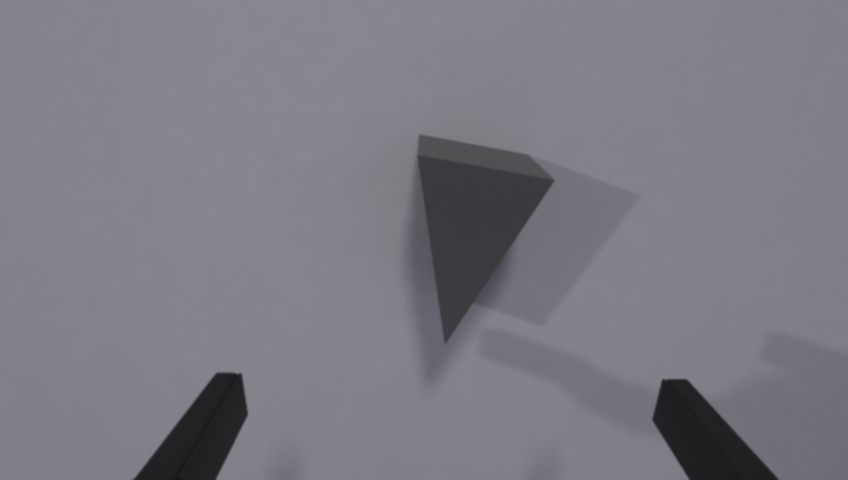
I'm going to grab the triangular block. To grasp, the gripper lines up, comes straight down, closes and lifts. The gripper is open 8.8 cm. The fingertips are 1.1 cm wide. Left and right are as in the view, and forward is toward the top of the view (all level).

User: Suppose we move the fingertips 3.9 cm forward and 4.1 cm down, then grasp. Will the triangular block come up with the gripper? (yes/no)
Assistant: yes

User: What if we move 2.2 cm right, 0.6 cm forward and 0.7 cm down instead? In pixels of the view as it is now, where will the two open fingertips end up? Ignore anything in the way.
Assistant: (349, 351) and (745, 357)

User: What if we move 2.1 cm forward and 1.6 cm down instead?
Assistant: (257, 270) and (641, 276)

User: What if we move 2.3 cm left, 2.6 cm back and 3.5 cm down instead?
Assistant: (224, 383) and (513, 387)

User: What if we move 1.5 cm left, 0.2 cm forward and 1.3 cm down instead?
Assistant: (200, 350) and (569, 356)

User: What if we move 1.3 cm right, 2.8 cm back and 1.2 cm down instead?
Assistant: (325, 449) and (664, 454)

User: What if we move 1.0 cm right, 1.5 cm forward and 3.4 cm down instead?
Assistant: (320, 262) and (645, 267)
